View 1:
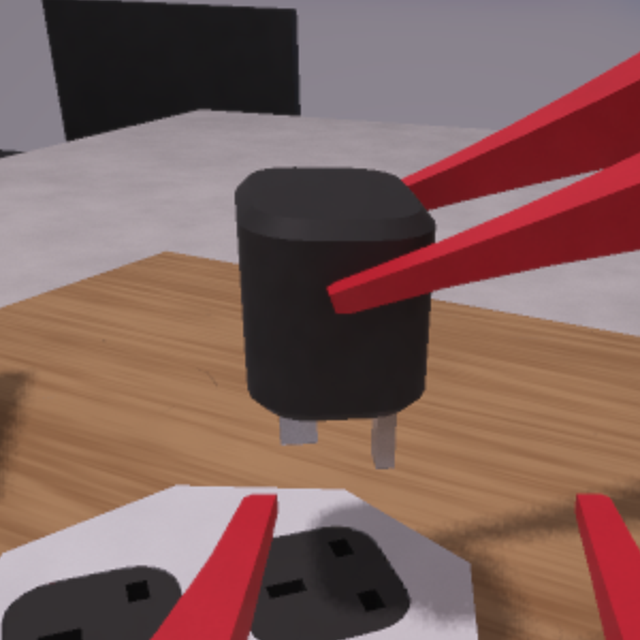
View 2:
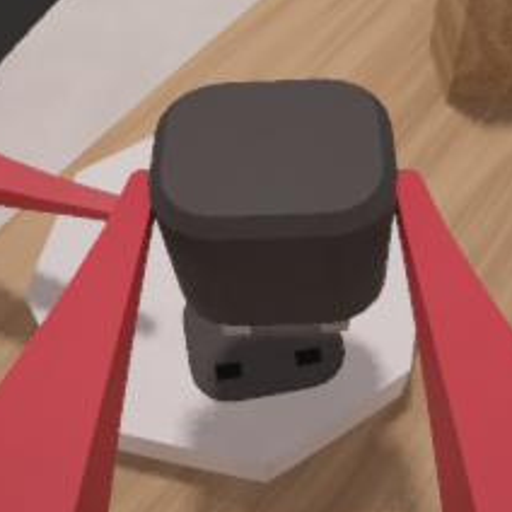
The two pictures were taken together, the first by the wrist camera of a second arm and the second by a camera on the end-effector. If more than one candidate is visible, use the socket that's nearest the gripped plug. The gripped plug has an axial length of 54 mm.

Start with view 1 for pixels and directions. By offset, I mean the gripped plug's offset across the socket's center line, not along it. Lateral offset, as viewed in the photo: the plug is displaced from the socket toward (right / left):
Right

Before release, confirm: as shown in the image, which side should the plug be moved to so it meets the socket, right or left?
Left

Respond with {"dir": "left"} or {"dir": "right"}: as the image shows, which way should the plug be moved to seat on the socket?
{"dir": "left"}

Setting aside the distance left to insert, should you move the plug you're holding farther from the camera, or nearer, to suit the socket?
Nearer

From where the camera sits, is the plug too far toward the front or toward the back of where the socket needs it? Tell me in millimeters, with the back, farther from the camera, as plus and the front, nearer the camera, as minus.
+7 mm

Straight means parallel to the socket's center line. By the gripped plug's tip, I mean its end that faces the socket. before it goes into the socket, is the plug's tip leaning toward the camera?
no

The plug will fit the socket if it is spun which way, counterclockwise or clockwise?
counterclockwise

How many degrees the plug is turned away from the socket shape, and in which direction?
11.0° clockwise

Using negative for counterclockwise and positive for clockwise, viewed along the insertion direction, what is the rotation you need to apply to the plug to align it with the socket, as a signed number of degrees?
-11.0°
